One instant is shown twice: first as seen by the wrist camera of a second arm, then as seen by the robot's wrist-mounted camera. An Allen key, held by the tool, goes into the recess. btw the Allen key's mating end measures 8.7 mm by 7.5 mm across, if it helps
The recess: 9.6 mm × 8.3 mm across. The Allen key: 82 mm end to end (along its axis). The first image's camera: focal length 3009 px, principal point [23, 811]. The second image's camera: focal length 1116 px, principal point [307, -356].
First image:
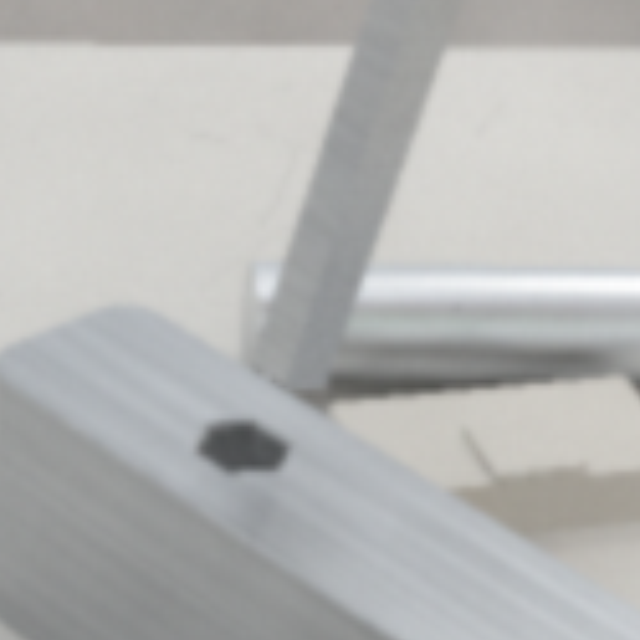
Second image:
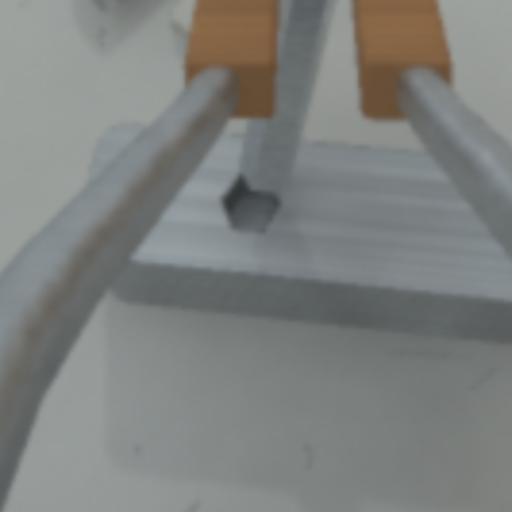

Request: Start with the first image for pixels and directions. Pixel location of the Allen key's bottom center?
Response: [289, 367]

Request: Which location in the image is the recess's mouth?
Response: [242, 445]

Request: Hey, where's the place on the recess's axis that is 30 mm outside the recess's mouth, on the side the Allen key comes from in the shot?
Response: [274, 166]

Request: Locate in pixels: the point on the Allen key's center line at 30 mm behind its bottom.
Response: [385, 89]

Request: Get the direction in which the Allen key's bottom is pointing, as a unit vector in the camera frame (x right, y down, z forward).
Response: [-0.22, 0.72, 0.65]

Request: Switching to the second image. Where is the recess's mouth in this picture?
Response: [250, 201]

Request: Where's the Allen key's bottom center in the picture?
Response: [265, 169]

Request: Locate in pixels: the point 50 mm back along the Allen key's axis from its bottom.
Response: [301, 8]

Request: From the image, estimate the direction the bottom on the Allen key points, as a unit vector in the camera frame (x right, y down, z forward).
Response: [-0.12, 0.74, 0.66]

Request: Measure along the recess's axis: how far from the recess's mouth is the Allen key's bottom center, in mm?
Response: 9 mm

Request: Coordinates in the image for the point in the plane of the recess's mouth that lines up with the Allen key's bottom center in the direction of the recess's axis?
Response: [268, 187]

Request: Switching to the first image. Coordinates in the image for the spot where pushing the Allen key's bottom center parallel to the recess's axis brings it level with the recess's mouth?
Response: [279, 449]

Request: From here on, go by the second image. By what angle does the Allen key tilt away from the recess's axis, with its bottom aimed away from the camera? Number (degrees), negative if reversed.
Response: -3

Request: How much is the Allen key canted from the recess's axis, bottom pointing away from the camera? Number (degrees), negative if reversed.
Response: -3

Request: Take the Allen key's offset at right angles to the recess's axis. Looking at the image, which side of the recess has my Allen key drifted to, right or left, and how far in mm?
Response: Right, 3 mm

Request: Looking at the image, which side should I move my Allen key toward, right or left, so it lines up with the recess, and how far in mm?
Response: Left, 3 mm

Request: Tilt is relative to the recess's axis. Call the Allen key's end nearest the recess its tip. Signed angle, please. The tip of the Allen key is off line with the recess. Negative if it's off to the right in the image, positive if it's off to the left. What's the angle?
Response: 10°

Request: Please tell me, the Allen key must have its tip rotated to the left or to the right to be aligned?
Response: To the right.

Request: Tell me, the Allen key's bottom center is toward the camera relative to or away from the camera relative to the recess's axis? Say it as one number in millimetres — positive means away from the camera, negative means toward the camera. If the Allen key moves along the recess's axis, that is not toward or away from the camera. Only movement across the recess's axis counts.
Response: 1

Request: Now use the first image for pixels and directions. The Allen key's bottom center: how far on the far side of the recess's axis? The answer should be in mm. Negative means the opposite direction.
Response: 0

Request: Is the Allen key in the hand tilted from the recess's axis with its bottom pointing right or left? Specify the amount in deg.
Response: Left, 10 deg

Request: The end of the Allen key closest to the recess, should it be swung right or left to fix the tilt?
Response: It should be swung right.
